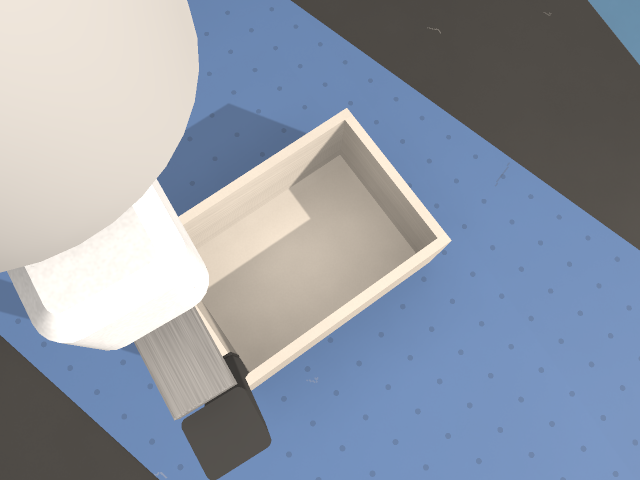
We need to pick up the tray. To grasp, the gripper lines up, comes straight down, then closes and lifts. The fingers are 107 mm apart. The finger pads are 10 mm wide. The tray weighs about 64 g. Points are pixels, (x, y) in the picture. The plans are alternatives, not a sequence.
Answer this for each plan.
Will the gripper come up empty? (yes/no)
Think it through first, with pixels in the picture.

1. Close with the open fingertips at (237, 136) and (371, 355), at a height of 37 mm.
Way in: clear.
The fingers overlap it by 4 mm from their tips.
Width at the pads: 71 mm
Once gripped, the pads press on it about 5° from head-on.
Weight: about 64 g
Center of mass: (298, 254), 6 mm horizontally from the middle of where it's gripped
The pads can hold that.
Answer: no

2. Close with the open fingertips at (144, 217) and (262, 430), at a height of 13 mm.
Way in: clear.
The fingers overlap it by 27 mm from their tips.
Width at the pads: 71 mm
Once gripped, the pads press on it head-on.
Weight: about 64 g
Center of mass: (298, 254), 49 mm horizontally from the middle of where it's gripped
The pads can hold that.
Answer: no

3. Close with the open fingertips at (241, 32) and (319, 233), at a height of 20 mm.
Way in: clear.
The fingers overlap it by 21 mm from their tips.
Width at the pads: 7 mm
Once gripped, the pads press on it head-on.
Weight: about 64 g
Center of mass: (298, 254), 40 mm horizontally from the middle of where it's gripped
The pads can hold that.
Answer: no

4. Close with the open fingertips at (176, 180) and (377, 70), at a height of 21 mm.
Way in: clear.
Between the pads: nothing. They close 12 mm to the side of it.
Answer: yes

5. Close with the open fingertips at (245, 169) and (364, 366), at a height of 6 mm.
Way in: clear.
The fingers overlap it by 34 mm from their tips.
Width at the pads: 71 mm
Once gripped, the pads press on it head-on.
Weight: about 64 g
Center of mass: (298, 254), 2 mm horizontally from the middle of where it's gripped
The pads can hold that.
Answer: no

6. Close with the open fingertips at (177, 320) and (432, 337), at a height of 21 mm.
Way in: clear.
The fingers overlap it by 20 mm from their tips.
They meet a corner or a slope.
That's too steep for friction to hold.
Answer: yes
